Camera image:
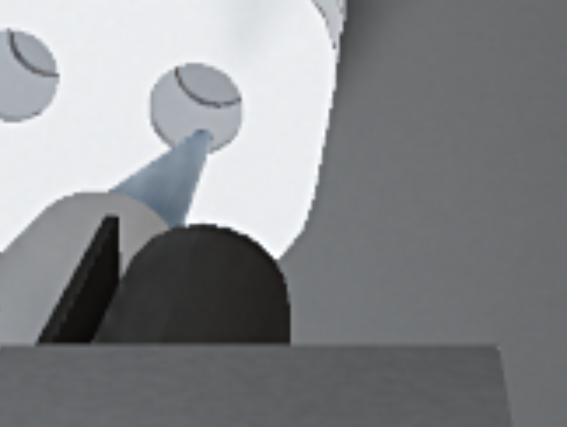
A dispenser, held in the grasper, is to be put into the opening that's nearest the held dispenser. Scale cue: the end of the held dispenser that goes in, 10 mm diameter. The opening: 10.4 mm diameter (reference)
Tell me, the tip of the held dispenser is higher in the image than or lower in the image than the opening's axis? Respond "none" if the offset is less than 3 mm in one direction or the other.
none
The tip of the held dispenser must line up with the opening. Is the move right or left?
left
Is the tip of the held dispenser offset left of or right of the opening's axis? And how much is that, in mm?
right, 2 mm
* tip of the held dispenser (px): [202, 138]
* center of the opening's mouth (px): [196, 109]
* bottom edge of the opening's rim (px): [197, 155]
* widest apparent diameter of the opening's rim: 96 px
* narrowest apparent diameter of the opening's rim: 92 px
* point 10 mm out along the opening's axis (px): [185, 132]
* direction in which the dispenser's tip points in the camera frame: [0.09, -0.23, 0.97]
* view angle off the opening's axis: 15°
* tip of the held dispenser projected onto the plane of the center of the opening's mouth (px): [214, 110]
